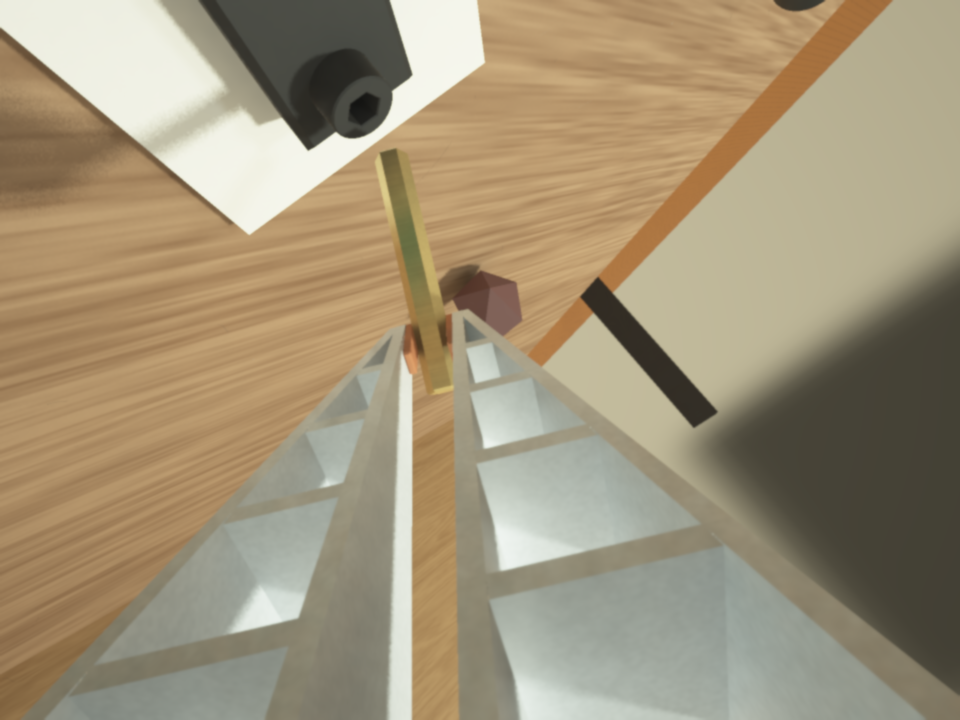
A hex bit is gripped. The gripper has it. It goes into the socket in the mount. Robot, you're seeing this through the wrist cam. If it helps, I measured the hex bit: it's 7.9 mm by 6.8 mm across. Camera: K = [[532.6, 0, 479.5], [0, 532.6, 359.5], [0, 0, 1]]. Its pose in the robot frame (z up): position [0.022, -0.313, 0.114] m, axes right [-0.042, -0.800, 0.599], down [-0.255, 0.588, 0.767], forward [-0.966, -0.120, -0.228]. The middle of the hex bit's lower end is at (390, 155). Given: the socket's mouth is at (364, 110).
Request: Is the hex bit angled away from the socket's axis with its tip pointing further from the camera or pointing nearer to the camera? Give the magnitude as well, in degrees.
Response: Nearer, 1 degree

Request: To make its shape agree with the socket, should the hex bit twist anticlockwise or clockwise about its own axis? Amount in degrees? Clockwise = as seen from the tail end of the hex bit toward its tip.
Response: 0 degrees

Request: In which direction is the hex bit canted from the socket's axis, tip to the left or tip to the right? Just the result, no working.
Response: Right

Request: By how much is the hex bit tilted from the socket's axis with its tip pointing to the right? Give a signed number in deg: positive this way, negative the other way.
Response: 24

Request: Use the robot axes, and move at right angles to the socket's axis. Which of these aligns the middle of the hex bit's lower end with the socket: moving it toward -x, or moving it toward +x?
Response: +x

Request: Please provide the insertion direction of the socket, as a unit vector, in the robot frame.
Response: [0.00, 0.00, -1.00]

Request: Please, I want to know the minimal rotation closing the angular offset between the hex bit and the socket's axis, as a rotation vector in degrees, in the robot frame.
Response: [24, 7, 0]

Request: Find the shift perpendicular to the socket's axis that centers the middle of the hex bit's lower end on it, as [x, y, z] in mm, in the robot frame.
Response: [8.0, 0.0, 0.0]

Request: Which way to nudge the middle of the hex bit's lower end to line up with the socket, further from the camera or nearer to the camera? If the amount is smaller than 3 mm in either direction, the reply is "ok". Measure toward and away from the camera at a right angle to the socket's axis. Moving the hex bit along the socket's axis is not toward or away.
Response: Nearer
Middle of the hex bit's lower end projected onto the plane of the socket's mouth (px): (372, 134)
